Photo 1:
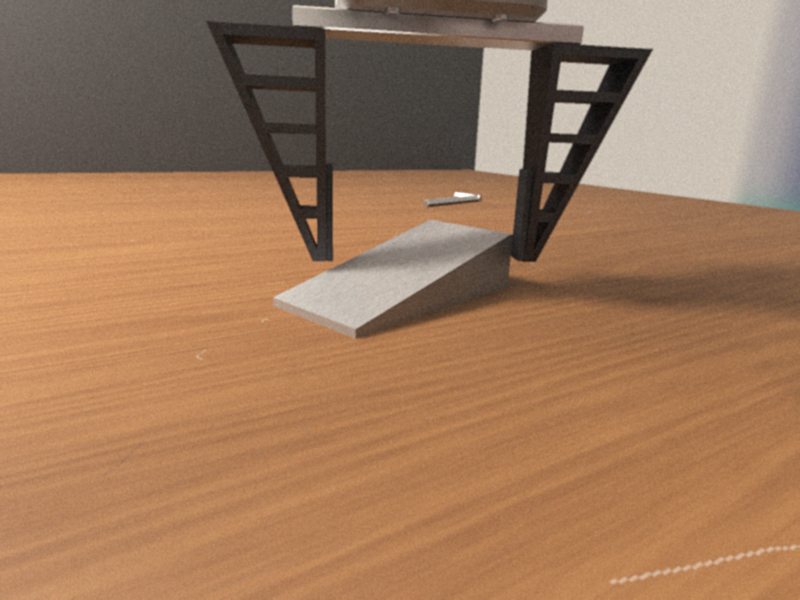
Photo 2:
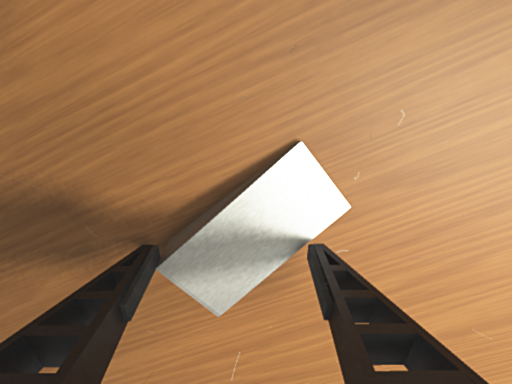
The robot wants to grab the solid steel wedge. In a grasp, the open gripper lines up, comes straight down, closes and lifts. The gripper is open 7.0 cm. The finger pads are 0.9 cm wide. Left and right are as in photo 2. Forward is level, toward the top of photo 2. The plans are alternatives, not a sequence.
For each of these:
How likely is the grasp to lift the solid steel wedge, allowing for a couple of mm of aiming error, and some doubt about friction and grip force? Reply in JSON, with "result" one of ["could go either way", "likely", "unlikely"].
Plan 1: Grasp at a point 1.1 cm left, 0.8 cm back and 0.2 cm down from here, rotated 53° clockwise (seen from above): {"result": "likely"}
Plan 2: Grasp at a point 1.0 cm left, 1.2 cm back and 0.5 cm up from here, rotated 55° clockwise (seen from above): {"result": "could go either way"}
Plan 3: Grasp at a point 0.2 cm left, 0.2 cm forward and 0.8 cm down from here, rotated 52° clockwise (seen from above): {"result": "likely"}
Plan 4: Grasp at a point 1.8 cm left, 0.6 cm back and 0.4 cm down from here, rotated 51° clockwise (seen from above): {"result": "likely"}
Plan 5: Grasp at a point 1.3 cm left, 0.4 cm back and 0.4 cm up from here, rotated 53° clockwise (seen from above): {"result": "likely"}
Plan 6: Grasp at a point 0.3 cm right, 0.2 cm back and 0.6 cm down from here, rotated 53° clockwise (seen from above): {"result": "likely"}
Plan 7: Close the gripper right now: {"result": "unlikely"}
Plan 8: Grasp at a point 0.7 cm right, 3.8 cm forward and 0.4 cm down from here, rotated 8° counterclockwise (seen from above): {"result": "unlikely"}
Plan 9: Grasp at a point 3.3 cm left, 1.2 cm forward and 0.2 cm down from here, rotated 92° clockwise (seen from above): {"result": "unlikely"}
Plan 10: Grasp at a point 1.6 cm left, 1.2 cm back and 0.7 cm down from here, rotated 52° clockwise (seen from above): {"result": "likely"}
